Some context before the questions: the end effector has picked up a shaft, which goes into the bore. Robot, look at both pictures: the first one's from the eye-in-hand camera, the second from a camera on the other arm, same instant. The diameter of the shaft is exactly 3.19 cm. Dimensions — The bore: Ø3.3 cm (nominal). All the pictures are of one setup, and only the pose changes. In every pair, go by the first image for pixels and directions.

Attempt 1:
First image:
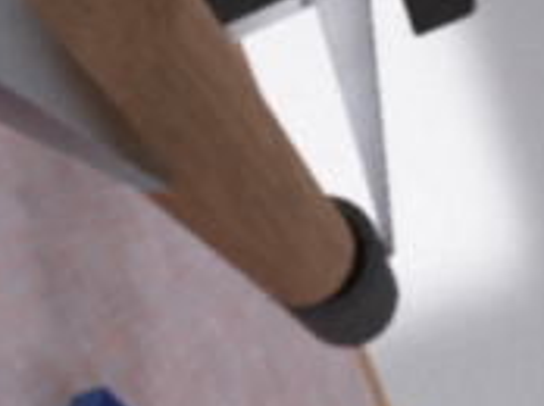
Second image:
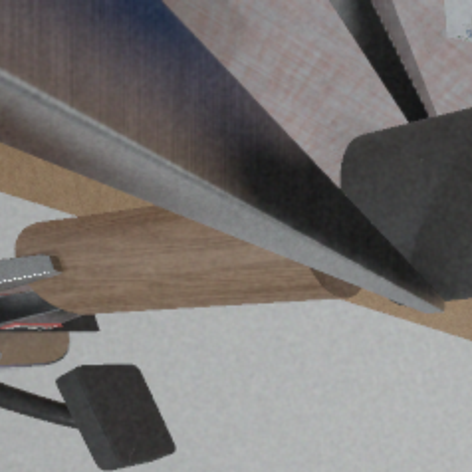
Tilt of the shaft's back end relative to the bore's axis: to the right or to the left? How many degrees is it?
left, 3 deg
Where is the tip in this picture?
(301, 254)
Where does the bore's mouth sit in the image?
(319, 256)
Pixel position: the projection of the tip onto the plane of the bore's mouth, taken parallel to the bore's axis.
(318, 276)

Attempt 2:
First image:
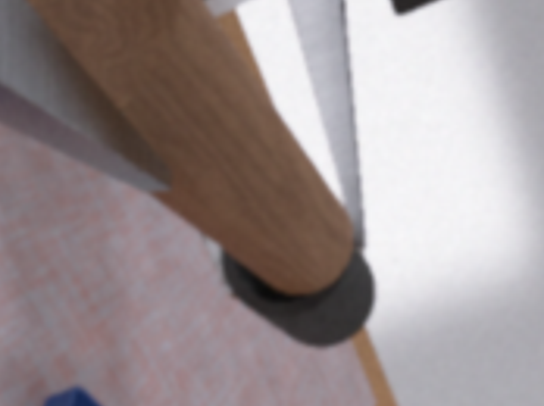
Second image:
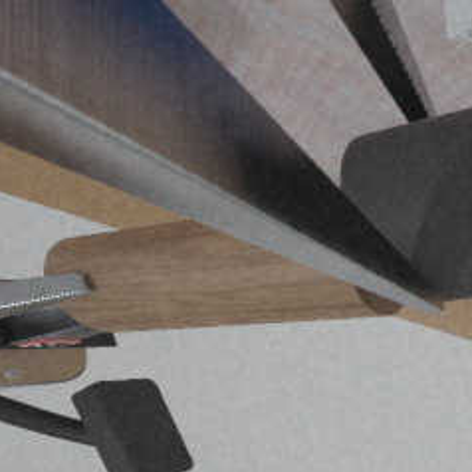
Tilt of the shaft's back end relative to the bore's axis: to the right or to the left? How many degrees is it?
left, 3 deg
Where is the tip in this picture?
(302, 241)
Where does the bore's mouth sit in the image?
(283, 250)
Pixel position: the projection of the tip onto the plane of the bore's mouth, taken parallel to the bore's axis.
(306, 246)

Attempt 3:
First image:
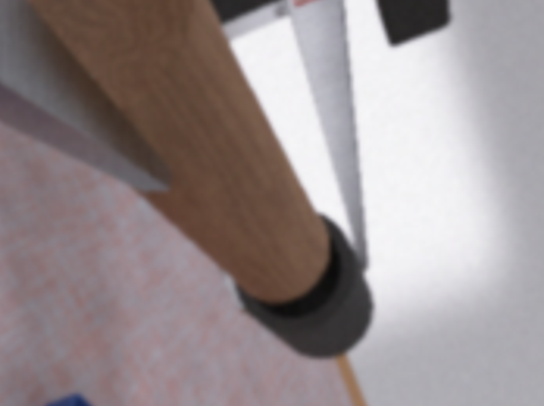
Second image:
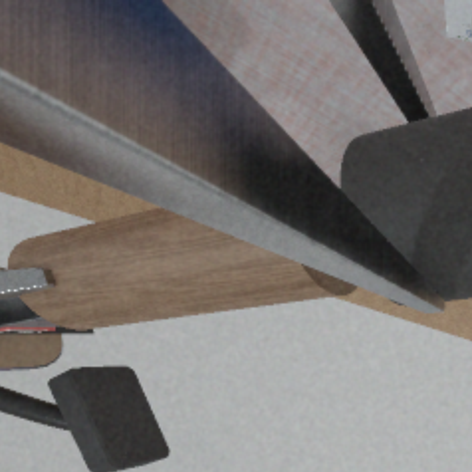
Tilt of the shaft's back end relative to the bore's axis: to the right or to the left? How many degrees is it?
0 deg
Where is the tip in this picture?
(277, 249)
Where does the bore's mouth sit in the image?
(293, 269)
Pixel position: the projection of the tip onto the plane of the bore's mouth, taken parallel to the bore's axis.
(293, 269)

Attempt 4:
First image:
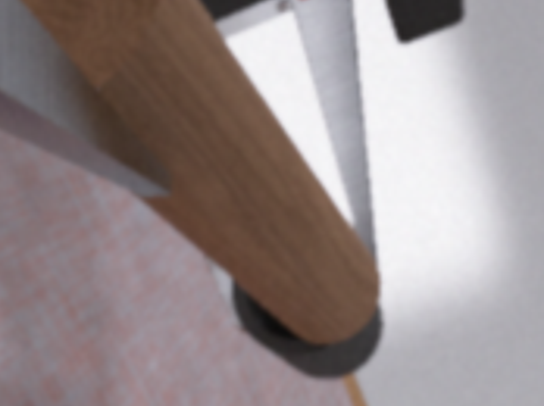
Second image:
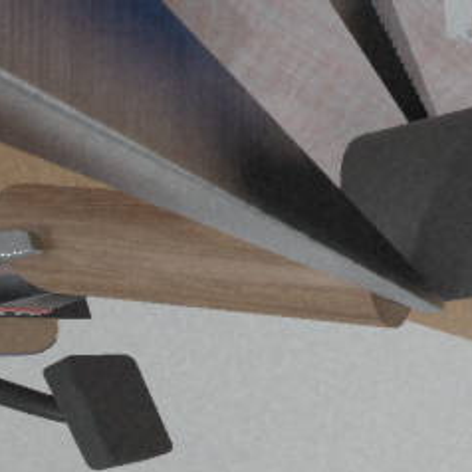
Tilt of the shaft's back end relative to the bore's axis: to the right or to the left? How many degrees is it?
left, 10 deg
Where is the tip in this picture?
(330, 291)
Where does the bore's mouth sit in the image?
(296, 286)
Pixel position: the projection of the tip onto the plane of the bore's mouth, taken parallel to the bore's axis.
(332, 294)

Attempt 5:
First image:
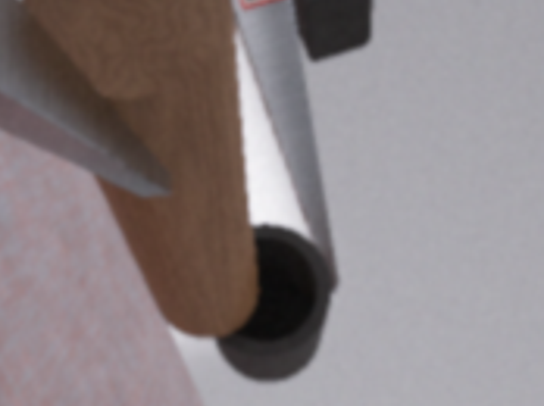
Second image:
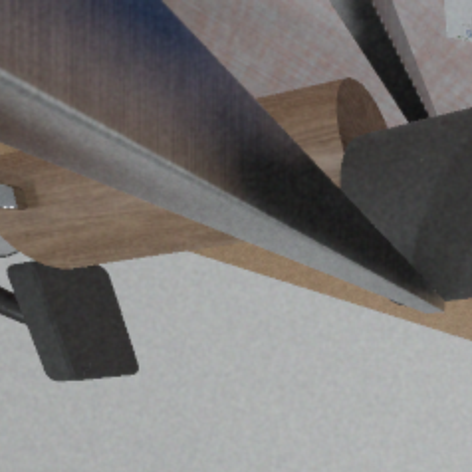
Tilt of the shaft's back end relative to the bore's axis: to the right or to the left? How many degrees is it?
right, 1 deg
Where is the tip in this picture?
(205, 288)
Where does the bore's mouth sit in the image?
(264, 289)
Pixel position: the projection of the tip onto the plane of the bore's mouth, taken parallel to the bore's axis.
(206, 291)
